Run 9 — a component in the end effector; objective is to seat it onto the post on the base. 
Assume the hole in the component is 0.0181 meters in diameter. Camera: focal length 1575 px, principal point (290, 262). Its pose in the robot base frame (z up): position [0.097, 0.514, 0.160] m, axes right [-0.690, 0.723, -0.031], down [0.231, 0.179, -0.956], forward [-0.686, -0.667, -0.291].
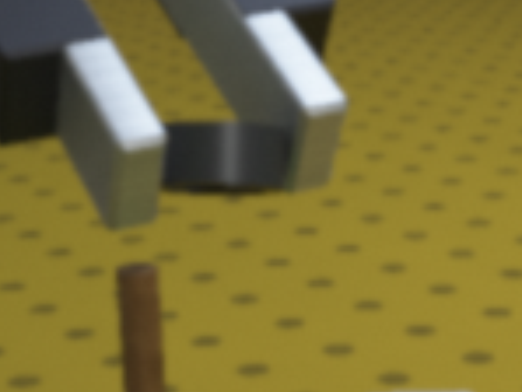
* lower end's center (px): (214, 190)
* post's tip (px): (137, 268)
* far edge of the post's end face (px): (137, 262)
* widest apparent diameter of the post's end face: 43 px
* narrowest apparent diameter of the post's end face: 12 px
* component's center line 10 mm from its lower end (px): (215, 135)
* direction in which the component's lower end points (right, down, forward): [-0.02, 1.00, -0.04]
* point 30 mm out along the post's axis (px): (127, 110)
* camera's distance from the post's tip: 29.5 cm
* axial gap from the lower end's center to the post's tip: 15.3 mm
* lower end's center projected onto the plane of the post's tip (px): (218, 270)
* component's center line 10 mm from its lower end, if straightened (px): (212, 136)
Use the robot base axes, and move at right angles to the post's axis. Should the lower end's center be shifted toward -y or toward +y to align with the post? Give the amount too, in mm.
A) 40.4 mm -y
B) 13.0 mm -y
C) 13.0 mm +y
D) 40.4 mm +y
B
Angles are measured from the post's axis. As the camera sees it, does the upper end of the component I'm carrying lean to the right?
Yes
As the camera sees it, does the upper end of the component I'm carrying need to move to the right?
No
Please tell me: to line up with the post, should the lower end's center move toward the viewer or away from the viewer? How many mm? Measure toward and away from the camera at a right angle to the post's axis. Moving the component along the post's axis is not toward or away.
Can't tell exactly from this view: probably between 1.0 mm toward and 9.0 mm away. I'd look again from closer, or from another side.
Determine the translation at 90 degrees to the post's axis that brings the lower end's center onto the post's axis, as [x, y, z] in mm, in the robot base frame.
[8.5, -13.0, 0.0]
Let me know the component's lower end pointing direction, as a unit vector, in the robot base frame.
[0.27, 0.19, -0.94]
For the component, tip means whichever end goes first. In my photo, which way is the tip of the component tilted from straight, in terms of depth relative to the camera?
Toward the camera
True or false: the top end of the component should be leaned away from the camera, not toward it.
False
